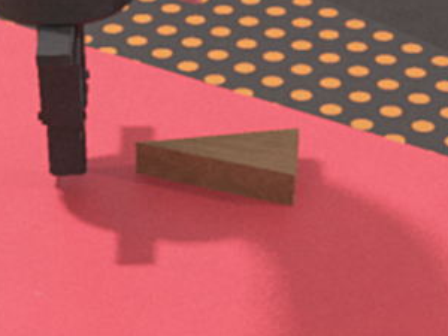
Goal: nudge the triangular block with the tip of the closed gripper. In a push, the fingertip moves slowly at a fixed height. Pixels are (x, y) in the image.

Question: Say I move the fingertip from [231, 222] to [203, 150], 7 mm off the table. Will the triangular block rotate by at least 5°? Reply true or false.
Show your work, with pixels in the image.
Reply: In the image, it goes mostly up.
The center of mass is at [242, 163].
The push's line passes left of the center of mass.
Pushing up, left of the center of mass, turns it clockwise.
Answer: true
